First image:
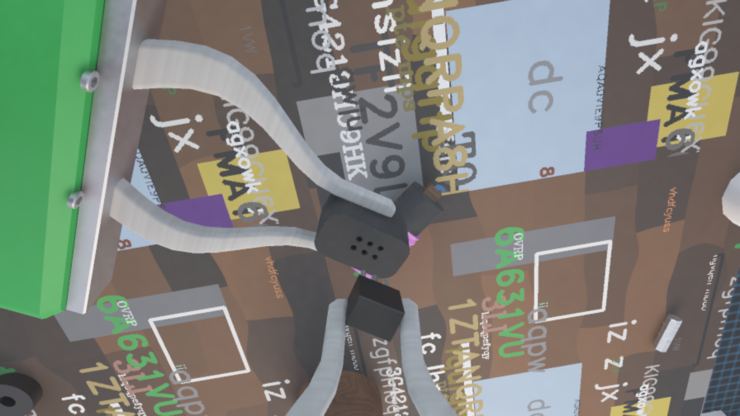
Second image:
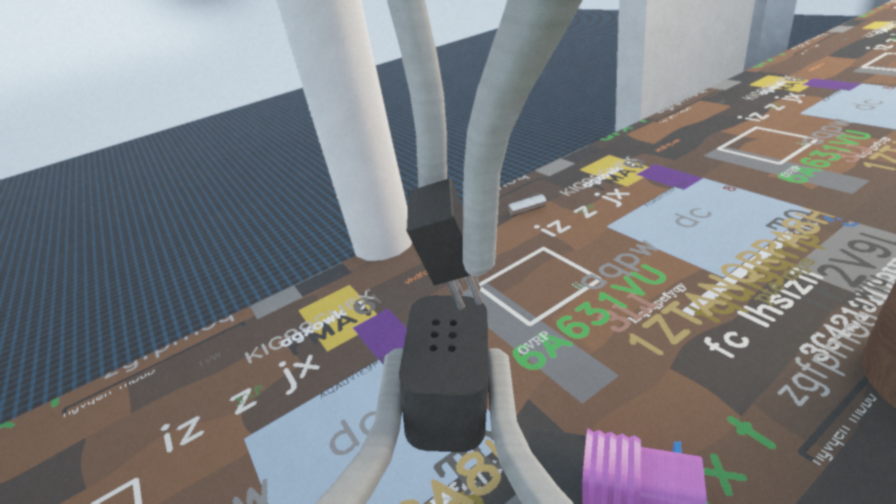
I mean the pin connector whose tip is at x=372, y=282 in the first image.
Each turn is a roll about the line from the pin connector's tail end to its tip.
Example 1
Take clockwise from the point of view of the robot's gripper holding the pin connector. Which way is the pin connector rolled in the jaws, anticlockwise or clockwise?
clockwise
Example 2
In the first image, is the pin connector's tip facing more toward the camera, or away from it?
away
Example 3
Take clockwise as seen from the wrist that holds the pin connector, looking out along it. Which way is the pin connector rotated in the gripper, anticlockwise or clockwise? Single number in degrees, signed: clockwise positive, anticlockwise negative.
25
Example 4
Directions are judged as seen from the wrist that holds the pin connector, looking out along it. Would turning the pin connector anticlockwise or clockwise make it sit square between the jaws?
anticlockwise
